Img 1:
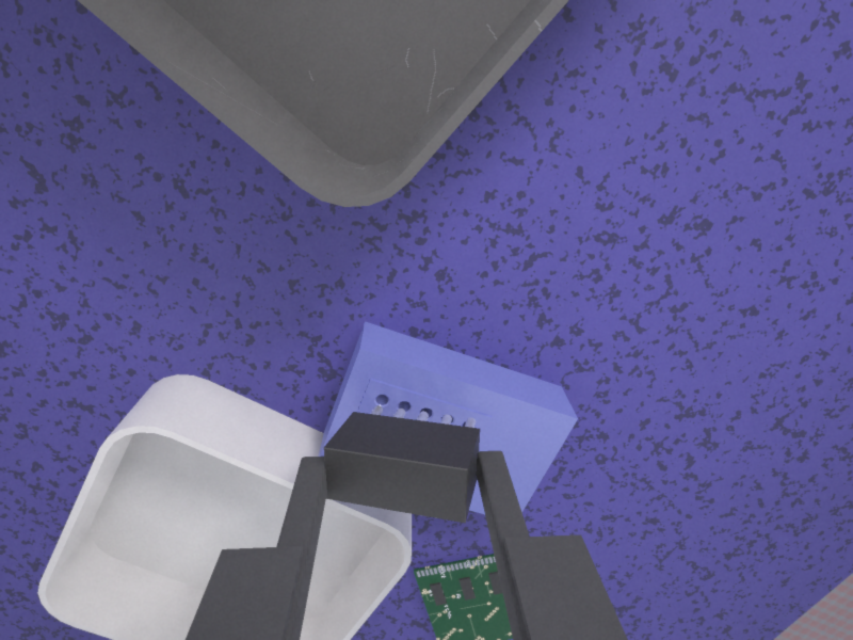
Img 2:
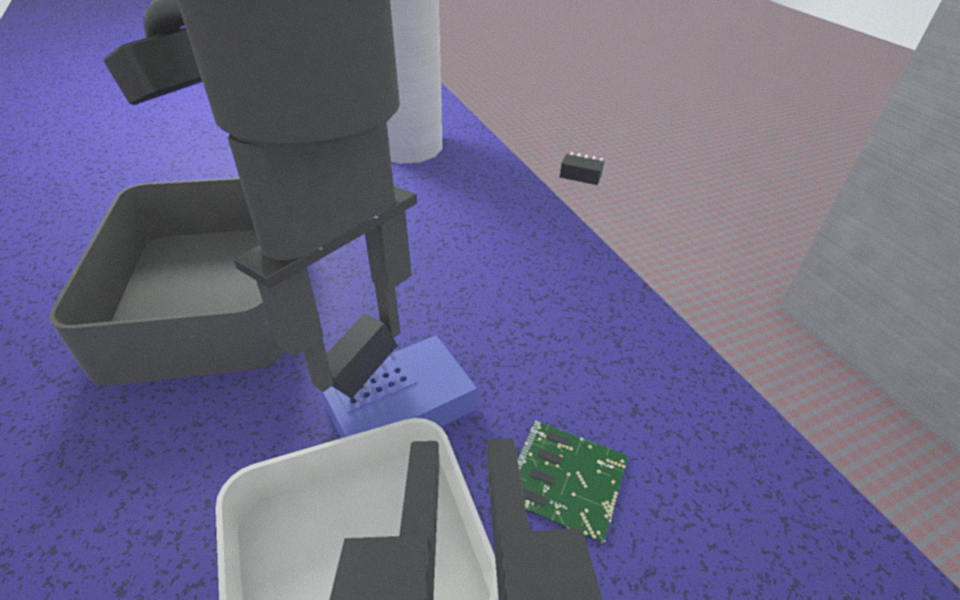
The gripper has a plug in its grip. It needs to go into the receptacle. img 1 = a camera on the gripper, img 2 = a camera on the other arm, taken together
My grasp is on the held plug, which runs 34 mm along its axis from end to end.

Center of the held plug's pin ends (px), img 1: [423, 426]
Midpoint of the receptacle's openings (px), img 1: [421, 423]
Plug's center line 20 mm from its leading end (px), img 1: [407, 457]
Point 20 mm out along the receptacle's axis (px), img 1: [423, 460]
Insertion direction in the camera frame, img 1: [-0.03, -0.41, 0.91]
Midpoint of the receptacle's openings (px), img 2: [376, 384]
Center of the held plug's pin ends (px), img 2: [373, 376]
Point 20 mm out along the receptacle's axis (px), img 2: [373, 362]
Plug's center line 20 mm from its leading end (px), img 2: [360, 358]
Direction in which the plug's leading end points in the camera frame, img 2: [0.22, 0.62, 0.75]
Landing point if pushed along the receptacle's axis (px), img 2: [374, 382]
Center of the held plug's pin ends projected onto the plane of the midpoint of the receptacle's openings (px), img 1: [423, 416]

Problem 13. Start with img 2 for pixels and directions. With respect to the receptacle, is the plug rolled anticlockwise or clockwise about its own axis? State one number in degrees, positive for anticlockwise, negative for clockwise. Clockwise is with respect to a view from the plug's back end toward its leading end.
21

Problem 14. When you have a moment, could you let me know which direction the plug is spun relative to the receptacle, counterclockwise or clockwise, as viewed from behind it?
Counterclockwise

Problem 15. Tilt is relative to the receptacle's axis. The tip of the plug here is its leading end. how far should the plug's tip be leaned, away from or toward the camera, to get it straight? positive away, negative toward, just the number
-4°

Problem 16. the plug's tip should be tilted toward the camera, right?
yes

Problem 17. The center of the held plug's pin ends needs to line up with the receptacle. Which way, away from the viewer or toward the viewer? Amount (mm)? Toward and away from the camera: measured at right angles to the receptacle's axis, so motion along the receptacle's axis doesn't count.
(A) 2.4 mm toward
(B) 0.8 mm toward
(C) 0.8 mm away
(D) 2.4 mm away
A

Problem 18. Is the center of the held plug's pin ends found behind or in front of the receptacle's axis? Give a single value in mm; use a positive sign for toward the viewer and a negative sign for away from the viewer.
-2.4
